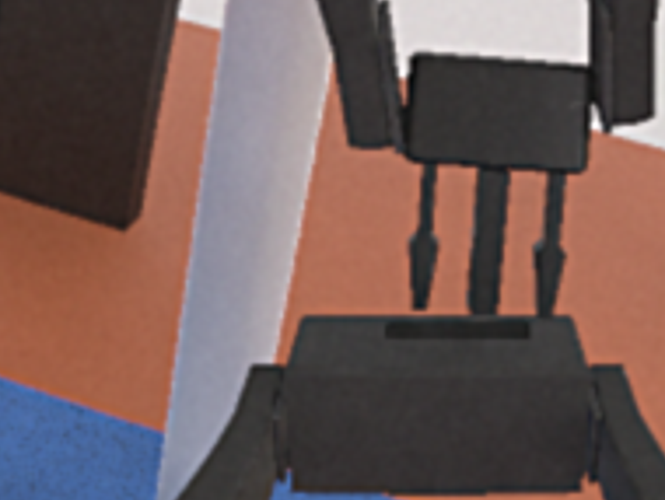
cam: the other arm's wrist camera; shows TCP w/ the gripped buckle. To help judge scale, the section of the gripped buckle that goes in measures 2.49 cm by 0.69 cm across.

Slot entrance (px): (458, 330)
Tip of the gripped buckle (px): (481, 309)
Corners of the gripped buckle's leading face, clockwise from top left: (412, 298), (548, 307), (553, 319), (411, 310)
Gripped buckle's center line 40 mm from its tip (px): (502, 59)
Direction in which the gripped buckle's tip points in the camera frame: [-0.07, 0.99, 0.12]
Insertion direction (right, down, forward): [0.00, 0.97, 0.25]
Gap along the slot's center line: 9.4 mm
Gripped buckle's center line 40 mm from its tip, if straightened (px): (484, 61)
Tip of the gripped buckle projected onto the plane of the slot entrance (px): (480, 361)
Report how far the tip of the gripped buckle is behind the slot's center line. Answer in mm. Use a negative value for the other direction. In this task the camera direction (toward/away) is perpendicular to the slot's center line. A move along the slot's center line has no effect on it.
-12.0
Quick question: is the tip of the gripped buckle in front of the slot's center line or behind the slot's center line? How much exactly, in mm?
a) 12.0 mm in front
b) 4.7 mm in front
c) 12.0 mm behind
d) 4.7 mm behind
a
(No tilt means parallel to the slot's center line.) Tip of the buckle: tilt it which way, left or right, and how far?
4° to the right
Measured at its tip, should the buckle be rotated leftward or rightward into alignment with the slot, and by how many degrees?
Rightward, 4°
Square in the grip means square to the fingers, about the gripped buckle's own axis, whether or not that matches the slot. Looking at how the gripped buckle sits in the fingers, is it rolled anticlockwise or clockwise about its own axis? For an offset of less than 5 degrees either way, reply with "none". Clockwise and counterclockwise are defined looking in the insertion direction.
none
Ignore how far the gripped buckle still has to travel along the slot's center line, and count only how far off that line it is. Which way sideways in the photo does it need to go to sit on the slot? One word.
left
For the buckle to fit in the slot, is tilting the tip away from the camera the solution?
Yes
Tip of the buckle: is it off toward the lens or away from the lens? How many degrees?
Toward the lens, 7°
